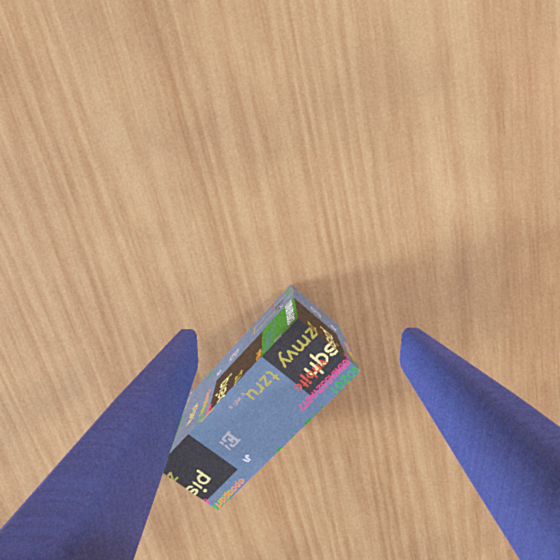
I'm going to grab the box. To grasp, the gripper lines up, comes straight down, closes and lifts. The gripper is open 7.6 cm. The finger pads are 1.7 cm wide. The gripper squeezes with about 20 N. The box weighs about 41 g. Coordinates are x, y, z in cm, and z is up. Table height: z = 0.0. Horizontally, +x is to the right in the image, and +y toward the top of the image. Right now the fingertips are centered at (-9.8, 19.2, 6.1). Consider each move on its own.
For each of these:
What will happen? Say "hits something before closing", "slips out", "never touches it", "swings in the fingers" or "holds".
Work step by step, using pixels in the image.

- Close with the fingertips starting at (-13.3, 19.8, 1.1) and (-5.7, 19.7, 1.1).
Open fingertips: (220, 296) and (373, 295)
Their height above the table: 1.1 cm
Way in: clear.
The fingers overlap it by 3.9 cm from their tips.
They meet a corner or a slope.
That's too steep for friction to hold.
Answer: slips out

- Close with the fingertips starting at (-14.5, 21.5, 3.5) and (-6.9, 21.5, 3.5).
Open fingertips: (183, 273) and (362, 272)
Their height above the table: 3.5 cm
Way in: clear.
Between the pads: nothing. They close 0.6 cm to the side of it.
Answer: never touches it
